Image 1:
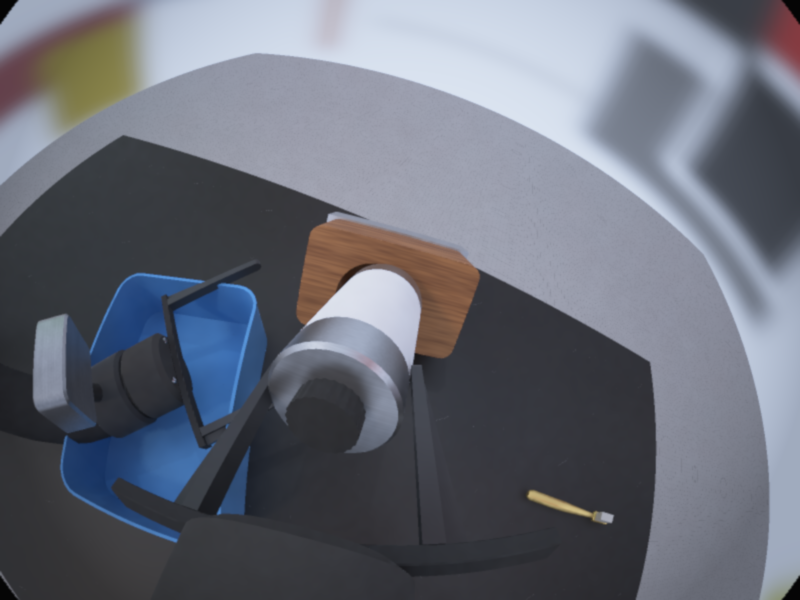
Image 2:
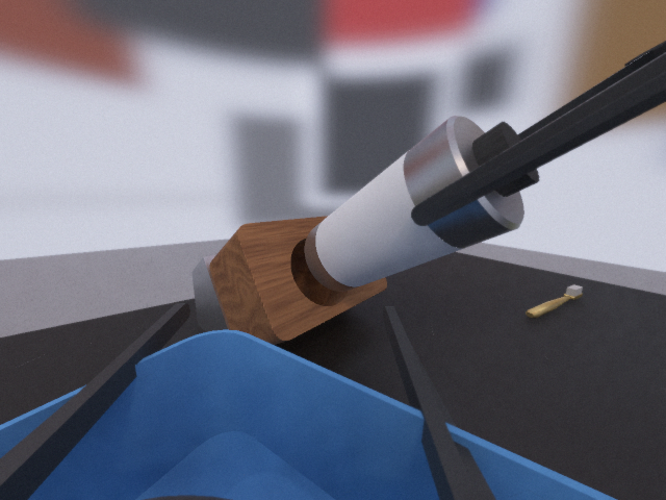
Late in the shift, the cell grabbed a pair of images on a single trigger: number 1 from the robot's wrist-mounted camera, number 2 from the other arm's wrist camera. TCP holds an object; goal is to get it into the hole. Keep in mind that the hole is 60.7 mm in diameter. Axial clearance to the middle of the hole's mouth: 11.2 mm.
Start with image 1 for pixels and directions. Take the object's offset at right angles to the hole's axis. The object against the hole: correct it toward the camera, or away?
away
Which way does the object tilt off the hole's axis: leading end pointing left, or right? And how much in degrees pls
right, 7.0°
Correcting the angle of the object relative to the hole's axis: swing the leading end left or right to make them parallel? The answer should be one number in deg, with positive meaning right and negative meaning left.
-7.0
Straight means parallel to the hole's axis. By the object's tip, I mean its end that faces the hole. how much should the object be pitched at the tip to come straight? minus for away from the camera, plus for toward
-1.6°
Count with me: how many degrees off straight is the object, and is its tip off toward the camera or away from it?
1.6 degrees, toward the camera.
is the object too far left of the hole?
no
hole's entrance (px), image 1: (372, 299)
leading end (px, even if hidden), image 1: (383, 300)
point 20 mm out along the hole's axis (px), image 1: (369, 308)
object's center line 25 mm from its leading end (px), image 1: (377, 313)
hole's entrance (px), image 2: (322, 270)
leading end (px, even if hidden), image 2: (334, 257)
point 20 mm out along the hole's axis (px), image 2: (337, 261)
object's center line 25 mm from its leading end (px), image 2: (353, 246)
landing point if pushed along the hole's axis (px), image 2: (326, 261)
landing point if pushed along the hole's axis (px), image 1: (384, 295)
